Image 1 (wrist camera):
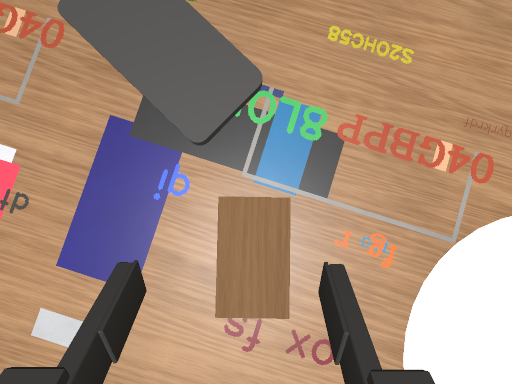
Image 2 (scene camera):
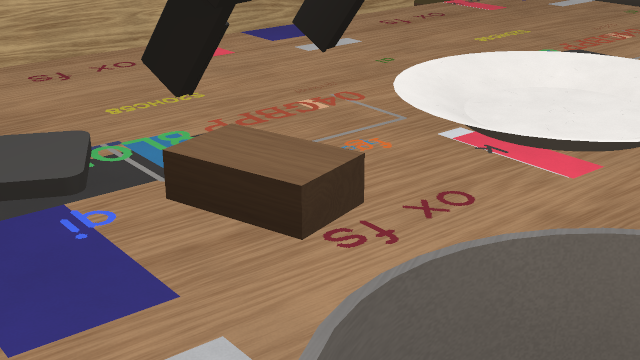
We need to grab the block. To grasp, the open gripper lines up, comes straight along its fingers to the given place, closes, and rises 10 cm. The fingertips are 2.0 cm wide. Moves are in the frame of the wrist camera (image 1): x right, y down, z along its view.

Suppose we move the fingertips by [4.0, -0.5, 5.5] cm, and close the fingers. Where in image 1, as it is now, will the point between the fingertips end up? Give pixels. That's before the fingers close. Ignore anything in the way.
[299, 243]

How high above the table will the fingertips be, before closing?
1.2 cm

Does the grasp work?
No
